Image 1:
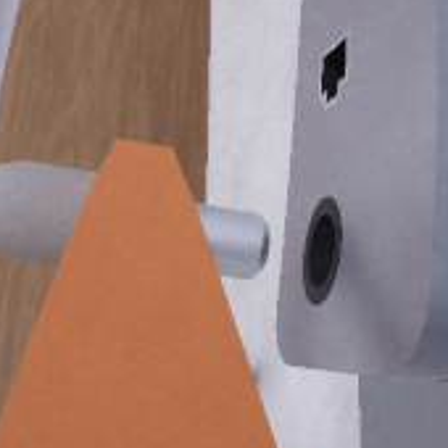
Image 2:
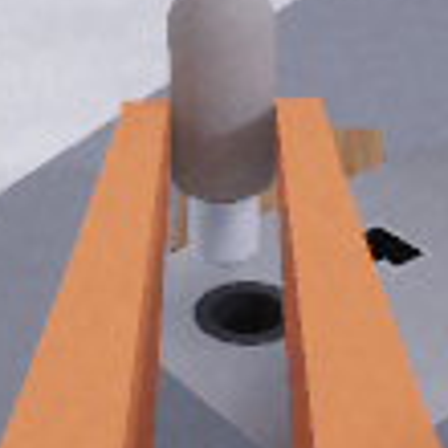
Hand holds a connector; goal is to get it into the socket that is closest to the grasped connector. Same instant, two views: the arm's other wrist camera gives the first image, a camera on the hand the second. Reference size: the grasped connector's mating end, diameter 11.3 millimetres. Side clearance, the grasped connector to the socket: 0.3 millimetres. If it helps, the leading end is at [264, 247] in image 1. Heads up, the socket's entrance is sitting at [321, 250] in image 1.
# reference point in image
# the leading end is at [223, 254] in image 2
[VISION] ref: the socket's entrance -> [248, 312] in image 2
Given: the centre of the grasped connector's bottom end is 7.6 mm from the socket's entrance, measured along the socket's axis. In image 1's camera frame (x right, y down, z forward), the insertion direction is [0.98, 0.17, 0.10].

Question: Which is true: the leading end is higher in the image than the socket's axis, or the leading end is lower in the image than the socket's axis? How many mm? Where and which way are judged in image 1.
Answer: 0.5 mm lower
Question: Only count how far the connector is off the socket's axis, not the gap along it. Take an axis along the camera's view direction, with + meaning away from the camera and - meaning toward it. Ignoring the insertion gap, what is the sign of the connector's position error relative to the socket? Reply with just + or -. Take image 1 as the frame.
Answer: +
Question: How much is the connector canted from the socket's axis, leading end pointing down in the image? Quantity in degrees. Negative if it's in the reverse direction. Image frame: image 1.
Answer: 1
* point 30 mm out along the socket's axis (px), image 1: [134, 227]
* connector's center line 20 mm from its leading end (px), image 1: [143, 230]
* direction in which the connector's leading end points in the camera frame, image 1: [0.98, 0.17, 0.06]
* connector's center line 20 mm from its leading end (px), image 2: [222, 142]
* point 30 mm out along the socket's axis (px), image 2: [250, 148]
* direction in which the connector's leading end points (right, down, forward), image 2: [0.02, 0.94, 0.34]
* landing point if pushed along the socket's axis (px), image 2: [223, 292]
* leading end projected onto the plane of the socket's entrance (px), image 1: [307, 252]
